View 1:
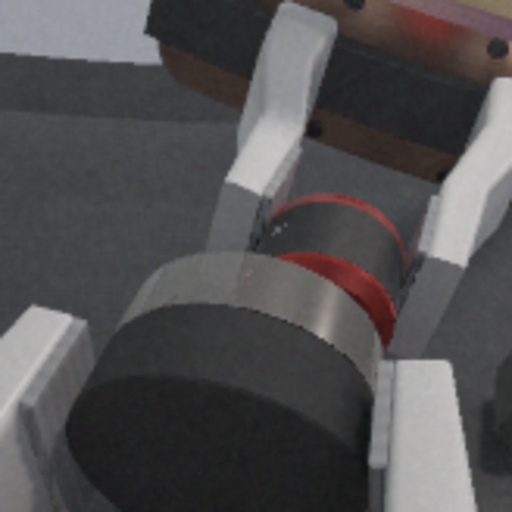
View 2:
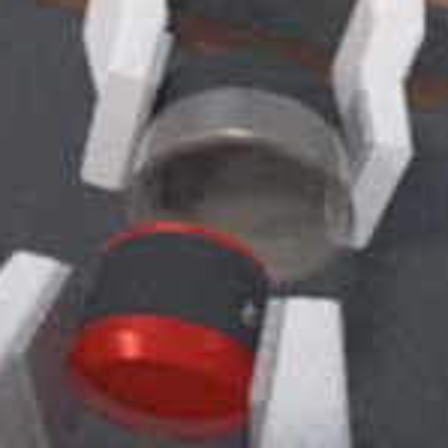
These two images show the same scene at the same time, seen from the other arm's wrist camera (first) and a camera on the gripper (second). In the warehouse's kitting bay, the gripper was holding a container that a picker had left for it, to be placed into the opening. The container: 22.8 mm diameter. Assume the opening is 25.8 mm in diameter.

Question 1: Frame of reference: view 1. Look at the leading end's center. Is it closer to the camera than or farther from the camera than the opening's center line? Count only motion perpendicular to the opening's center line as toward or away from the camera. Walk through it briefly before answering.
View 1: leading end at [311, 327], opening at [254, 346]
View 2: leading end at [186, 271], opening at [240, 219]
Let g be the gap along the axis, d the offset away from view 1's camera, and s the offset to the right in view 1
s ≈ 6.6 mm
In view 1 it looks 5.1 mm out along the axis: 0.69 g - 0.72 d + 0.03 s = 5.1
In view 2 it looks 8.3 mm out along the axis: 0.68 g + 0.73 d - 0.01 s = 8.3
Solving: g = 9.7 mm, d = 2.5 mm
So: farther
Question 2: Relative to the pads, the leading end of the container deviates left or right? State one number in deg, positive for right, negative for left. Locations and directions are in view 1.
4
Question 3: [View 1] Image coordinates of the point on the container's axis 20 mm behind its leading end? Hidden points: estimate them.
[332, 253]
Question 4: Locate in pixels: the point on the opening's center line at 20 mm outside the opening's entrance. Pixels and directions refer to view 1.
[280, 264]
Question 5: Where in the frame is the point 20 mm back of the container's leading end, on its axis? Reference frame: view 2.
[165, 384]
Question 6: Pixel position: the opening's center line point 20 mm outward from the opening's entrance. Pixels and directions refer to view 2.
[234, 320]
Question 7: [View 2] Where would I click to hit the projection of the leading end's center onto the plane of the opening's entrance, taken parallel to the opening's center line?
[193, 226]
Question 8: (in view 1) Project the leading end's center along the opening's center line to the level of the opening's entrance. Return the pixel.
[301, 371]
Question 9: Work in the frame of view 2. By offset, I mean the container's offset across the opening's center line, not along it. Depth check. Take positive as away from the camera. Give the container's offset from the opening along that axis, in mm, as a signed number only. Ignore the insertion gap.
+2.7
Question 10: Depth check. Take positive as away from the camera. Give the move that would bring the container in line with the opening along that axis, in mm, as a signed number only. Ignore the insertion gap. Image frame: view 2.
-2.7
